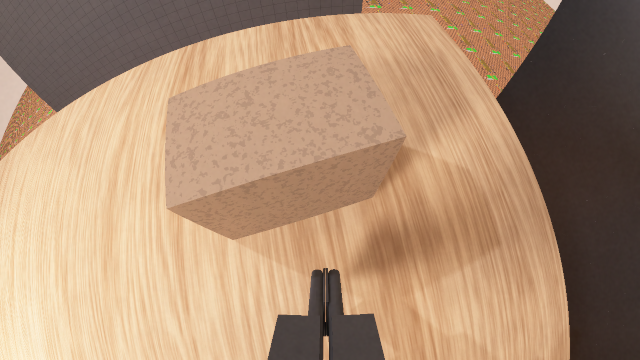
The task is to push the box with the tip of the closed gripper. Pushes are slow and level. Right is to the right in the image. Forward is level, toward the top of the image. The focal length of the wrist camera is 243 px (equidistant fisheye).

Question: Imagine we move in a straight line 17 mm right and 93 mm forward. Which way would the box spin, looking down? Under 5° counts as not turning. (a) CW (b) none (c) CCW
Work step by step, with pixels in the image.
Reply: The push goes from (325, 285) to (351, 131).
In the image, it goes mostly up.
The center of mass is at (281, 152). Projected to the push's height, it's at (286, 165).
The push's line passes right of the center of mass.
Pushing up, right of the center of mass, turns it counterclockwise.
Answer: c
